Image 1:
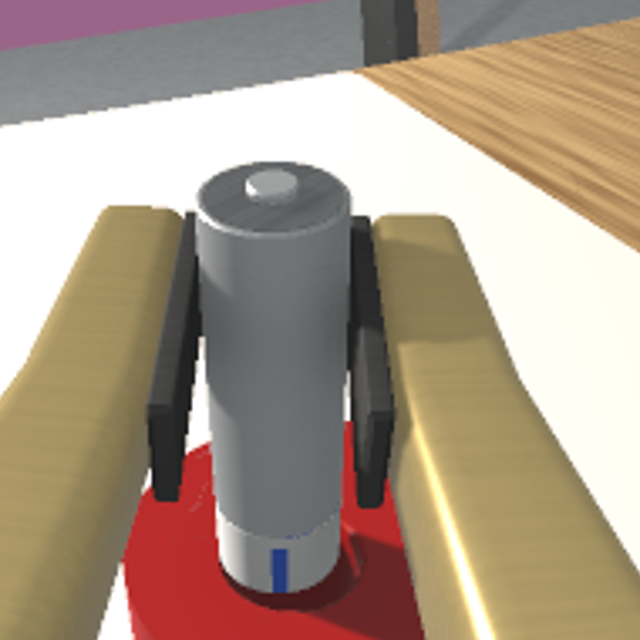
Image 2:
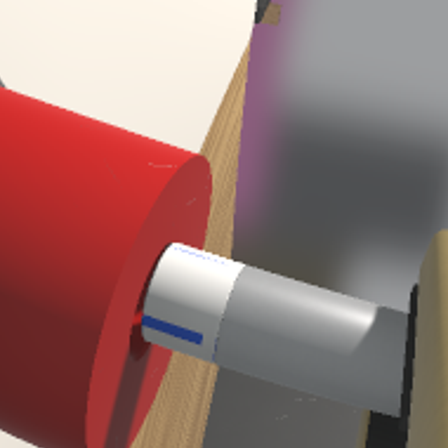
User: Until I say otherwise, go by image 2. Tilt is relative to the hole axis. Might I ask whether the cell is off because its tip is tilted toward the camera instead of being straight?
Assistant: No

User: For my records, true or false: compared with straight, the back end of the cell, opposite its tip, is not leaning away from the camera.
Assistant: True

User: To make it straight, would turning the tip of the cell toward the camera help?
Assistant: Yes

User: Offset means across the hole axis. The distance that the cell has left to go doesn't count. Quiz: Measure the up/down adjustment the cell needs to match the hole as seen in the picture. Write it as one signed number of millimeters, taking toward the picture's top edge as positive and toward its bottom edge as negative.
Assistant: -1.8 mm

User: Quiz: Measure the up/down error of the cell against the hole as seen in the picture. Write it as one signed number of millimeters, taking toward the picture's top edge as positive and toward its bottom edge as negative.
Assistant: +1.8 mm

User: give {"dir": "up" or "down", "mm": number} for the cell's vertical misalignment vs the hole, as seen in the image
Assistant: {"dir": "up", "mm": 1.8}
